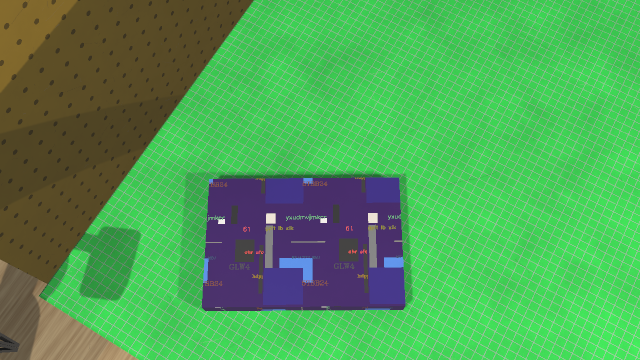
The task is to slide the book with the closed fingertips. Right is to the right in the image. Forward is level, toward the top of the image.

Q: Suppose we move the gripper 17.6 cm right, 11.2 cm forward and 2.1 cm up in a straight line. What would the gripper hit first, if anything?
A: Nothing
